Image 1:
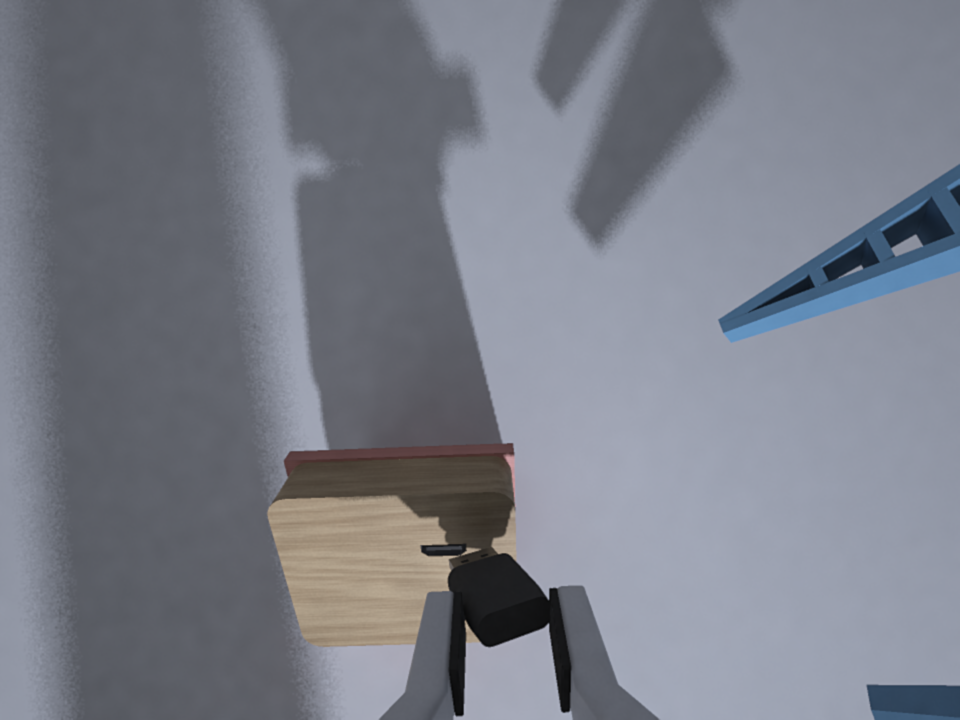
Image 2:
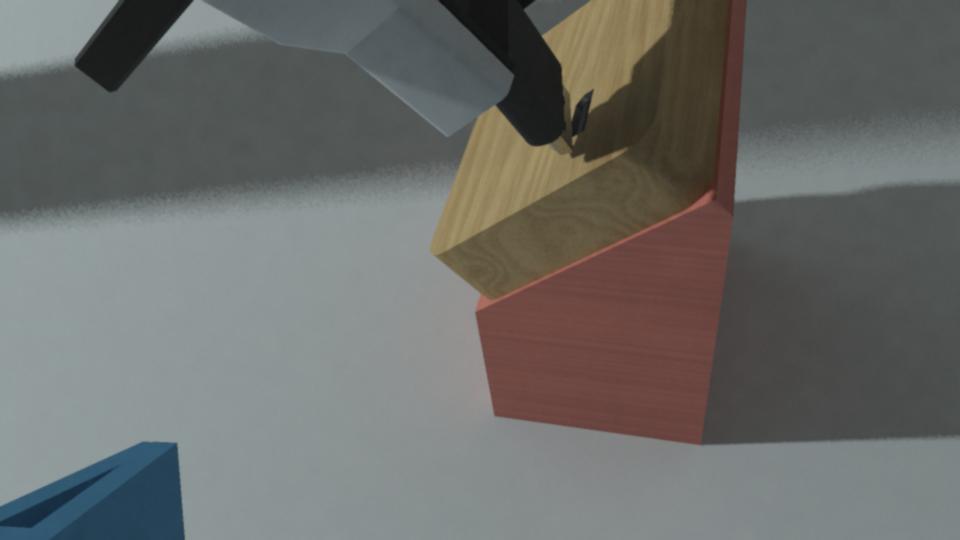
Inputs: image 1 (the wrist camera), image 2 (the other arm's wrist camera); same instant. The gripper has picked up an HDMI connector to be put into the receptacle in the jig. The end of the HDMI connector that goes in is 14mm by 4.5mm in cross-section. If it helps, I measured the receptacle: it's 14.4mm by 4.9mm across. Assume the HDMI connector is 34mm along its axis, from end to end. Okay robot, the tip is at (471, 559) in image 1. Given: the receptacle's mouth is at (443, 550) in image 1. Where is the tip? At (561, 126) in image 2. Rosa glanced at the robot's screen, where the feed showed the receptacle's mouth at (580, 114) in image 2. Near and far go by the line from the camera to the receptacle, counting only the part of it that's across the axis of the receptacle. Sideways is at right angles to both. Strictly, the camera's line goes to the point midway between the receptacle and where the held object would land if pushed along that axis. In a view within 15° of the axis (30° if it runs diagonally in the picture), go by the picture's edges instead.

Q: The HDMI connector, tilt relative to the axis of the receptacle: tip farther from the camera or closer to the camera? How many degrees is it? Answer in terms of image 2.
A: farther, 29°

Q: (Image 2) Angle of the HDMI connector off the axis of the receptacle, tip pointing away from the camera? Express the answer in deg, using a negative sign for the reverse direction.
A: 29

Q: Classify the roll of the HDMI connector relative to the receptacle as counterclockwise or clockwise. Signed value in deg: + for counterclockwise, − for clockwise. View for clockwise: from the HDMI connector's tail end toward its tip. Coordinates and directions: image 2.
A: 1

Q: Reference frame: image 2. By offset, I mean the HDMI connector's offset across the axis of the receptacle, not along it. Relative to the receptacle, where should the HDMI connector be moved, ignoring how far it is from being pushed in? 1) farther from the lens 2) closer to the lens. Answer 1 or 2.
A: 1

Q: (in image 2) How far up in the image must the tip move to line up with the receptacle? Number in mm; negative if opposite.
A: 4

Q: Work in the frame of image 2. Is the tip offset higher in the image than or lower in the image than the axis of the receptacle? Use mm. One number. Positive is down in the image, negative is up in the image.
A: 4

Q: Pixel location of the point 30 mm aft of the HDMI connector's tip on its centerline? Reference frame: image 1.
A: (509, 612)

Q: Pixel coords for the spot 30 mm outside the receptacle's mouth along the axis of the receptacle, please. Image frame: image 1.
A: (434, 642)

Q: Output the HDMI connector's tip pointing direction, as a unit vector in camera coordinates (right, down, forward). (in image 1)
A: [-0.33, -0.01, 0.94]

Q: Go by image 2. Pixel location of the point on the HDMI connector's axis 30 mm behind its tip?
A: (497, 41)

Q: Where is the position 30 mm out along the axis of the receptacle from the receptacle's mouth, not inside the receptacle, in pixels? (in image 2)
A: (482, 15)

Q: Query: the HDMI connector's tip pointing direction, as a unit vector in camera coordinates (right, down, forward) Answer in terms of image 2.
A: [0.46, 0.37, 0.81]

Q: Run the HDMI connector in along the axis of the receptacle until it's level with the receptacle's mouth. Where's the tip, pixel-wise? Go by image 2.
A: (575, 139)

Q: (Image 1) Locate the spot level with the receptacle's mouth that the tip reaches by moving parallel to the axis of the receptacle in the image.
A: (471, 548)
